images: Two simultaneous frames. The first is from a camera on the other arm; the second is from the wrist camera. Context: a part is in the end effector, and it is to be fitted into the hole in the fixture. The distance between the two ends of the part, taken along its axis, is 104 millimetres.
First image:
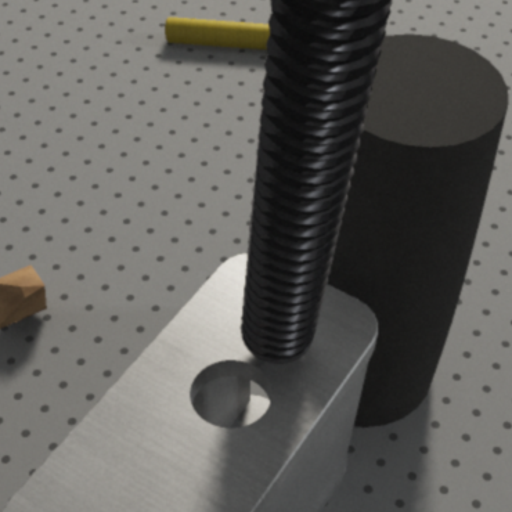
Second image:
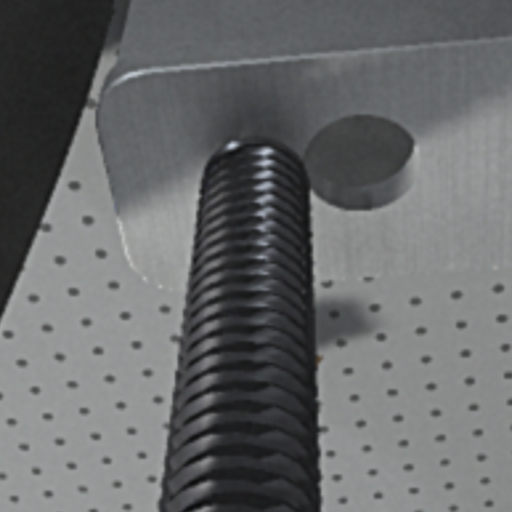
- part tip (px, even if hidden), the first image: (276, 334)
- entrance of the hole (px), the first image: (230, 393)
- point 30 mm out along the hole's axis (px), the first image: (227, 299)
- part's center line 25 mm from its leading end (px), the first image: (289, 256)
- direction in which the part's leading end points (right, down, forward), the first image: [-0.08, 0.47, 0.88]
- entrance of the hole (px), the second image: (361, 164)
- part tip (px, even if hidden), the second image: (255, 182)
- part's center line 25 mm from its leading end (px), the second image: (250, 289)
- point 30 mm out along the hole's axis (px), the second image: (376, 303)
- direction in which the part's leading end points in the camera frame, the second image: [0.00, -0.51, 0.86]
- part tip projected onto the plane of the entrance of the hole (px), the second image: (256, 163)
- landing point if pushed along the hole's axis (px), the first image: (276, 347)
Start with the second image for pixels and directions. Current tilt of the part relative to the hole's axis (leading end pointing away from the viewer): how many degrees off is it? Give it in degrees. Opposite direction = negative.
4
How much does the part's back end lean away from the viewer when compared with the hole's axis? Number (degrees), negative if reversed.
-4
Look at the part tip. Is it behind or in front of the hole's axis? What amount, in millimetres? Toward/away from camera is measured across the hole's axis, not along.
0.9 mm in front
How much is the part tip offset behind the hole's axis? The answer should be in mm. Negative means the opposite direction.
-0.9
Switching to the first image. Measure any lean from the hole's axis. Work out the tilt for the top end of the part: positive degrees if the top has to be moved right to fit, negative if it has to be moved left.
-4°
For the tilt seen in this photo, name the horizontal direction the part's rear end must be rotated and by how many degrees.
Left, 4°
